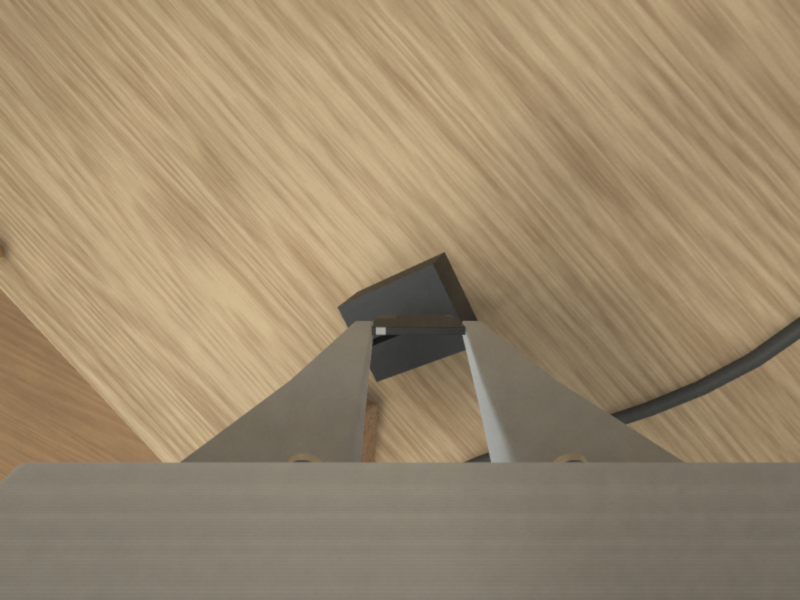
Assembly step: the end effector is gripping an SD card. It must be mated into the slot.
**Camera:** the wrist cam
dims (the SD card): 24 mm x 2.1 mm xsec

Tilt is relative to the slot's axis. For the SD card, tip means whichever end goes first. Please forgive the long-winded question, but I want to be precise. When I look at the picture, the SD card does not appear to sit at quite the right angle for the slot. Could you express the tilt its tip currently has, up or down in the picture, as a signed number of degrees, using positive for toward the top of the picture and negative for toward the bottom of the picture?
-14°

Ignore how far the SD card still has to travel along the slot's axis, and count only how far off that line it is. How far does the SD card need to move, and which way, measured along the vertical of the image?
13.3 mm toward the bottom

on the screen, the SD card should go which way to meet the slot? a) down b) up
a

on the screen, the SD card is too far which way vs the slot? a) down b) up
b

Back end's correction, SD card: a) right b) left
b

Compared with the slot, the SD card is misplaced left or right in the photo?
Right

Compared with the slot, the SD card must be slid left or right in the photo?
Left

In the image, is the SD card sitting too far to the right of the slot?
Yes

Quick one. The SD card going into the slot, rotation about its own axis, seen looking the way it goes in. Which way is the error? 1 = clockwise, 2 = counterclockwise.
1

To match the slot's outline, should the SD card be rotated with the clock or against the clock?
against
